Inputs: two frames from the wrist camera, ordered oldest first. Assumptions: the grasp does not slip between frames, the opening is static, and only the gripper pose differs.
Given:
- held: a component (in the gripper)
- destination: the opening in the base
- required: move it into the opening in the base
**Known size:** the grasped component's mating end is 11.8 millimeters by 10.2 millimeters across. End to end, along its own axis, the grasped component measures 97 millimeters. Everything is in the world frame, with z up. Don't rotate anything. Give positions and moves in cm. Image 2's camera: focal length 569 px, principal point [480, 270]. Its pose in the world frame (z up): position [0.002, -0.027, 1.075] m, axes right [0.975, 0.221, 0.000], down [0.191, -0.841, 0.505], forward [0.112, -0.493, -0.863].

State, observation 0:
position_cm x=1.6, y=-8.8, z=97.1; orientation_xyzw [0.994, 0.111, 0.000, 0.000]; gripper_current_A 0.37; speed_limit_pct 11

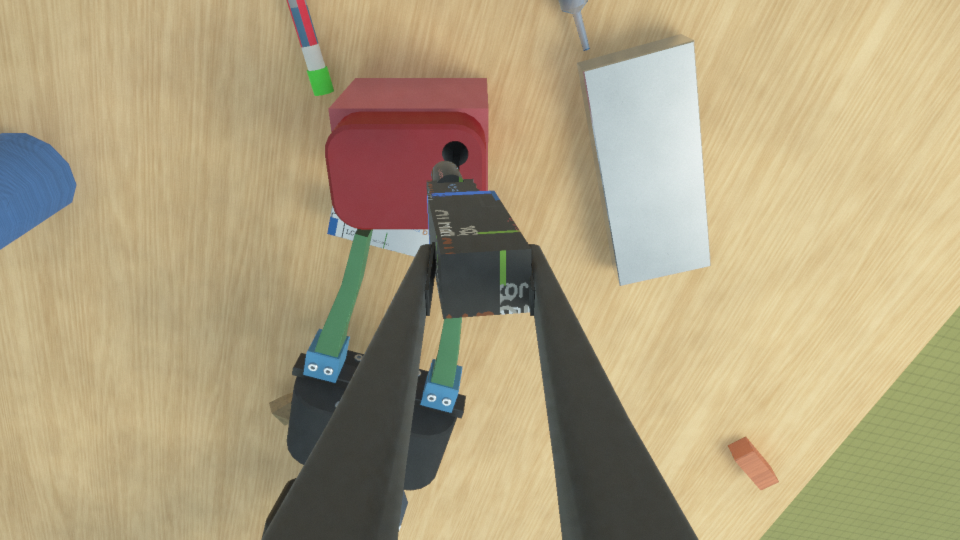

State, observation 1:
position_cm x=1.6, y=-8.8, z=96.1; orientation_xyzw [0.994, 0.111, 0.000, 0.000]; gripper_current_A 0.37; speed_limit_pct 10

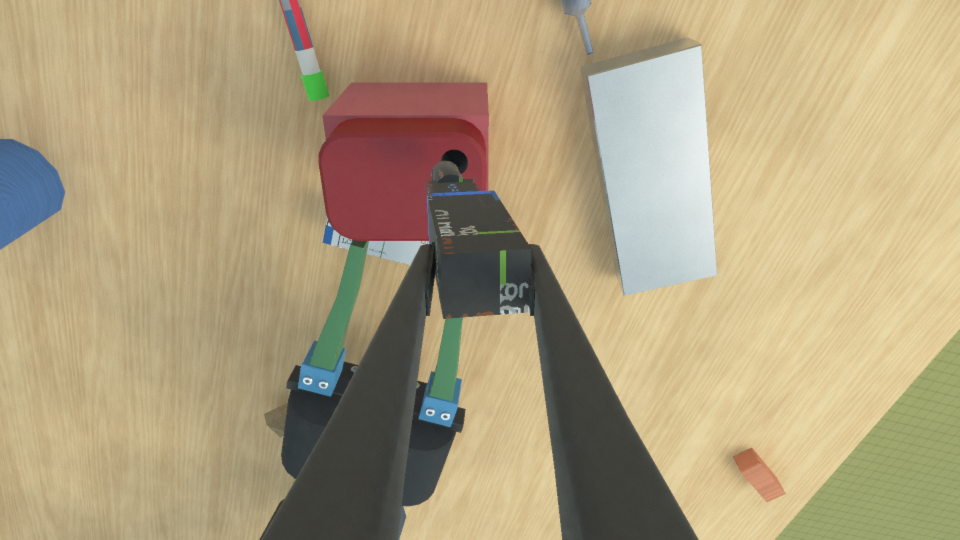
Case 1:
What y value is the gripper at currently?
-8.8 cm

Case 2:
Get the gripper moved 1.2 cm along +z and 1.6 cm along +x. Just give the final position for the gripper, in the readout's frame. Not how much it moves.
x=3.2, y=-8.8, z=97.3

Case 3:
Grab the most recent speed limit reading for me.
10%
